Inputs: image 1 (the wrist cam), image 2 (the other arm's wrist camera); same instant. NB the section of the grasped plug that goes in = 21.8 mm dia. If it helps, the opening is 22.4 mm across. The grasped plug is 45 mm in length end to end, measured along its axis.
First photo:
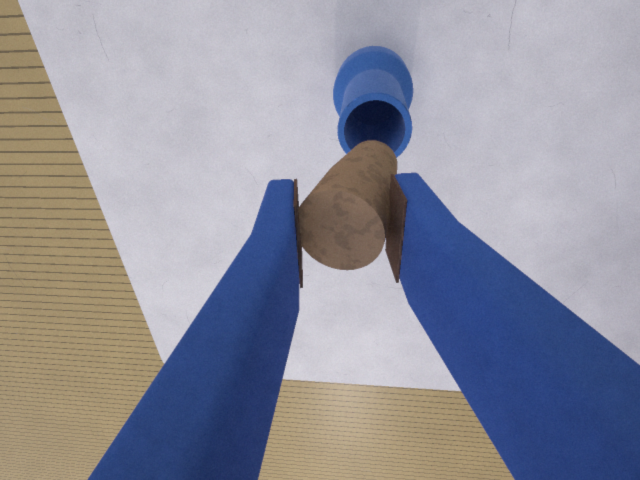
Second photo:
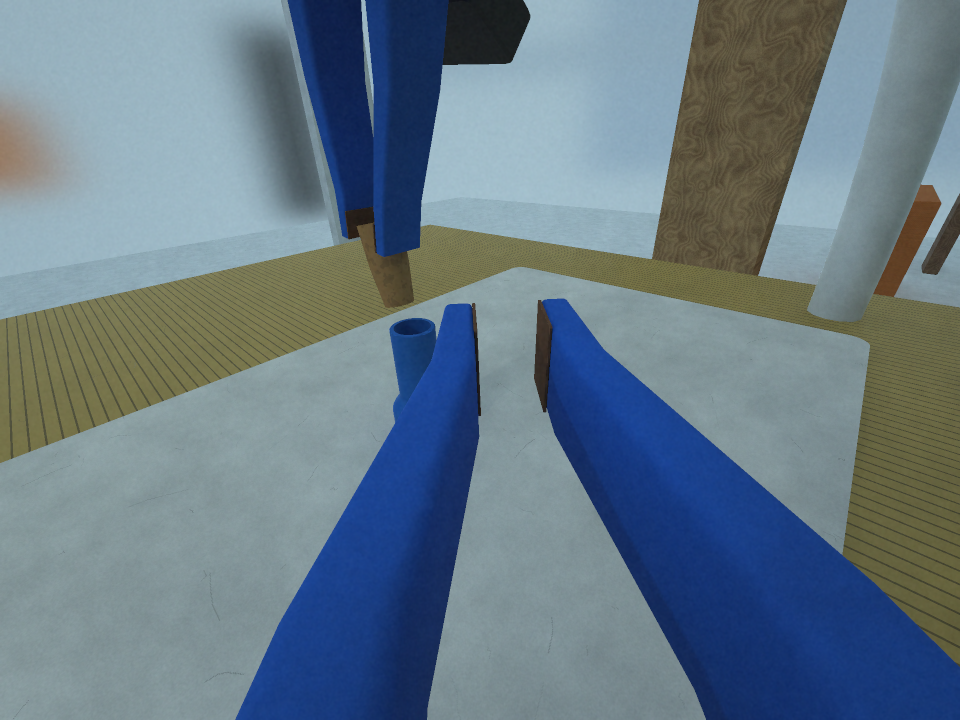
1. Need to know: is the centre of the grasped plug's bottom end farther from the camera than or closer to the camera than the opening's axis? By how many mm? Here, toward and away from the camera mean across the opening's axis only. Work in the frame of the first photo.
6.0 mm farther
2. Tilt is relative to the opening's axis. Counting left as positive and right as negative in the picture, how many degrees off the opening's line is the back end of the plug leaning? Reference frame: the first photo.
11.4°
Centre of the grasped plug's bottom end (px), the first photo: (372, 164)
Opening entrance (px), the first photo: (374, 131)
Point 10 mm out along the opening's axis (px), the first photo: (374, 140)
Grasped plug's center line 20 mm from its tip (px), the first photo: (359, 189)
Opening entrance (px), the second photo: (412, 326)
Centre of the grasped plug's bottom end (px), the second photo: (399, 303)
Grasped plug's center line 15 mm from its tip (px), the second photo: (392, 277)
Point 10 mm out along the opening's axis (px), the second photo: (410, 311)
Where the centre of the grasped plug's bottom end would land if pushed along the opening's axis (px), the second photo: (403, 329)
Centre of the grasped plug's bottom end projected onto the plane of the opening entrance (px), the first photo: (371, 147)
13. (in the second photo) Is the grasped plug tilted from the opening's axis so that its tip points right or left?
Right
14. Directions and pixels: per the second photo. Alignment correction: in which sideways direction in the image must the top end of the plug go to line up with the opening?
Right
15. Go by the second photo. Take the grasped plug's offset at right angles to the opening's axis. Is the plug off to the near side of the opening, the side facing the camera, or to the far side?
near
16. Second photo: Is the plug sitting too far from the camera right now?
No
